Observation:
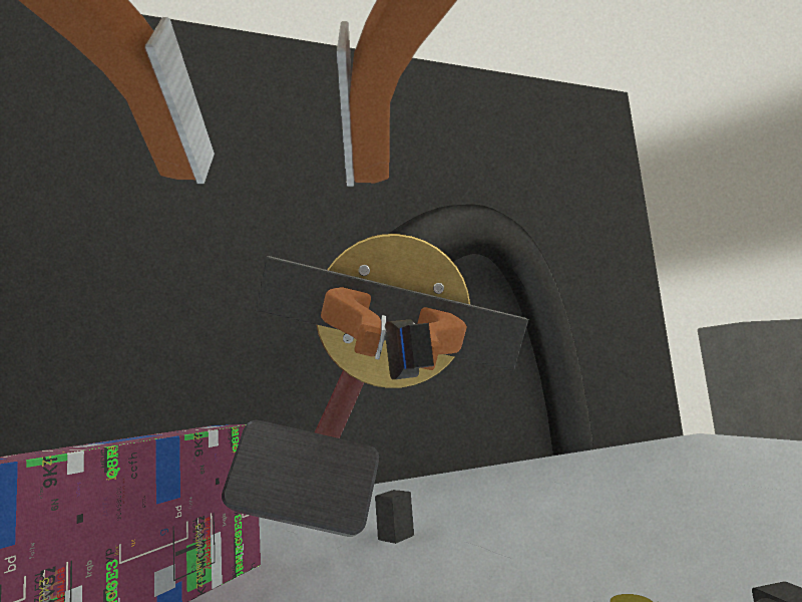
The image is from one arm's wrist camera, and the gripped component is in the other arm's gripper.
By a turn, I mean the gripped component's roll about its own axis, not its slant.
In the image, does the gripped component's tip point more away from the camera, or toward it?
toward

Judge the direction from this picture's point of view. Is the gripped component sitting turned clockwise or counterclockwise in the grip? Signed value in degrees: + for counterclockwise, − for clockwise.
19.6

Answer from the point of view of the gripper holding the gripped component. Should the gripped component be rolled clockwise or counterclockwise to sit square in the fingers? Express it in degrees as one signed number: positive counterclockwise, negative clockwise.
19.6

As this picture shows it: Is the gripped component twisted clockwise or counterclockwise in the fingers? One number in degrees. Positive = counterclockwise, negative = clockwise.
19.6
